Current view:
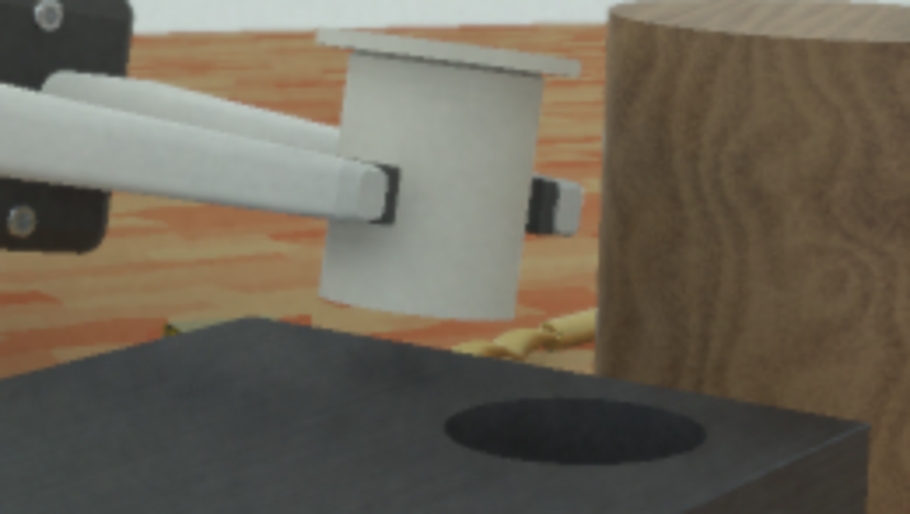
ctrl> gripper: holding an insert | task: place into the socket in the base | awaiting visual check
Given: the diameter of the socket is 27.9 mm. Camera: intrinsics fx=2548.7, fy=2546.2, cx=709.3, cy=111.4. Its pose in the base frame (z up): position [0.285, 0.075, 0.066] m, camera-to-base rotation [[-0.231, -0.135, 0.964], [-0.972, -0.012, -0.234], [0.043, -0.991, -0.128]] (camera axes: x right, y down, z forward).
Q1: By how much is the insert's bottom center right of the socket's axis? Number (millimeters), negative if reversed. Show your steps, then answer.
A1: Bottom at [416, 305], socket at [575, 429]
Gap along the axis ≈ 4.9 mm
Pushed straight in, it lands at [415, 346]
Its miss has a component of 162.0 px left
Scale that way ≈ 8.91 px/mm
Offset = 162.0 / 8.91 = 18.2 mm
=> -18.2
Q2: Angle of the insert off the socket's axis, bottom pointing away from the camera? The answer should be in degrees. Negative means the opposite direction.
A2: -7
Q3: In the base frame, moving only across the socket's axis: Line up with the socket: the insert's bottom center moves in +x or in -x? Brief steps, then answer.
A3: Move right ≈ 18.2 mm, along [-0.15, -0.99, 0.00]
Move away from the camera ≈ -37.5 mm, along [0.99, -0.15, 0.00]
x: 18.2 × -0.15 + -37.5 × 0.99 = -39.9 mm
=> -x
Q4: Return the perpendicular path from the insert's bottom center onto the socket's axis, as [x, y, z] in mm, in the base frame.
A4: [-39.9, -12.1, 0.0]
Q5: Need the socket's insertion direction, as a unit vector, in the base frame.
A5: [0.00, 0.00, -1.00]
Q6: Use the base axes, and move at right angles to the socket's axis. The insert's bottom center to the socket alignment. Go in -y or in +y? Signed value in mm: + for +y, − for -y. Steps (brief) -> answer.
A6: Move right ≈ 18.2 mm, along [-0.15, -0.99, 0.00]
Move away from the camera ≈ -37.5 mm, along [0.99, -0.15, 0.00]
y: 18.2 × -0.99 + -37.5 × -0.15 = -12.4 mm
=> -12.4
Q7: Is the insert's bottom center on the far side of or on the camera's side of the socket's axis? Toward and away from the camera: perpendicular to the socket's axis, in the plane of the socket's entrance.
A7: Far side
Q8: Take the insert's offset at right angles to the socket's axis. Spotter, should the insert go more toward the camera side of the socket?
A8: Yes
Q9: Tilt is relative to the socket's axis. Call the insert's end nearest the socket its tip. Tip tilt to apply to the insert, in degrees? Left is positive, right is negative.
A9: -5°
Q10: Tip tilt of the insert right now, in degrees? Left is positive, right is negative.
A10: +5°
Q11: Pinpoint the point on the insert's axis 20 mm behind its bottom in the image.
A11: [437, 139]
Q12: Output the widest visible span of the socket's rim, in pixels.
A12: 263
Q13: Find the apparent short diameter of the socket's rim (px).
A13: 67
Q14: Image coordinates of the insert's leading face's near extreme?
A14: [414, 314]
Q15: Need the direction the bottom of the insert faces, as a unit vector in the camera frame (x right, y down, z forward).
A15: [-0.13, 0.99, 0.00]
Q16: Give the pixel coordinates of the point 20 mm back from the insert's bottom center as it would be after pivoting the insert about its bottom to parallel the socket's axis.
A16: [421, 140]
